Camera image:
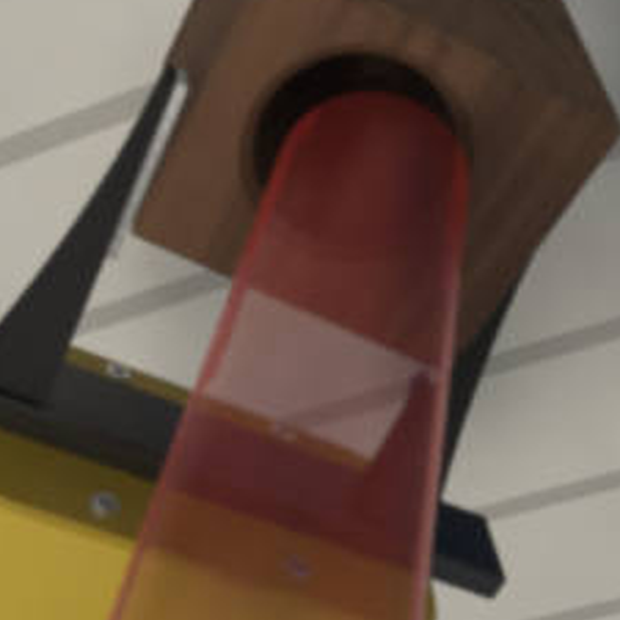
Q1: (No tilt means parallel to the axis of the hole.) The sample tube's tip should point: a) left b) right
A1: a

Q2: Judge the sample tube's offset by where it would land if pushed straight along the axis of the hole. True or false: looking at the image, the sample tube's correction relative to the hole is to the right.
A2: False

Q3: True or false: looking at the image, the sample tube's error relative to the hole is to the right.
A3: True

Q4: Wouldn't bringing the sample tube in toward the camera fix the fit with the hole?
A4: Yes

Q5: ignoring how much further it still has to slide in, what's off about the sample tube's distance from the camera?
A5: it's too far
